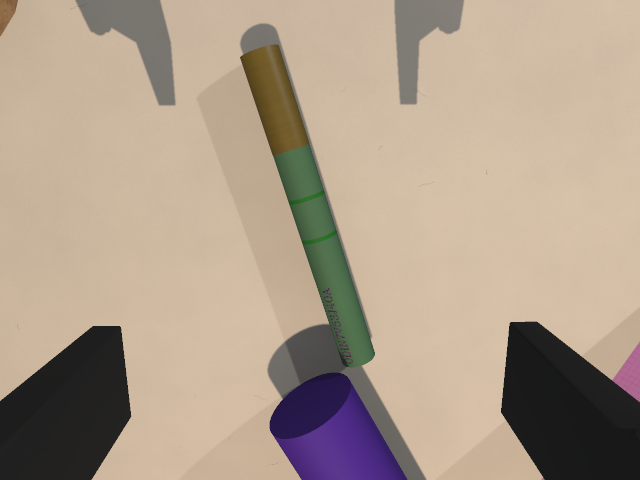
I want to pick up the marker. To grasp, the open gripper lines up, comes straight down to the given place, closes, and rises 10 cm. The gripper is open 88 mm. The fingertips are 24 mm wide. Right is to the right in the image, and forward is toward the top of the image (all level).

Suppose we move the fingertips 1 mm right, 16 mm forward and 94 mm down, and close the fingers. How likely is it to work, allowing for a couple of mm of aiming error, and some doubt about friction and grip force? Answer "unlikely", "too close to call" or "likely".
unlikely

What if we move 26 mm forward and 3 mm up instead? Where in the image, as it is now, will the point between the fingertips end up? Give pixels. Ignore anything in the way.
[316, 267]
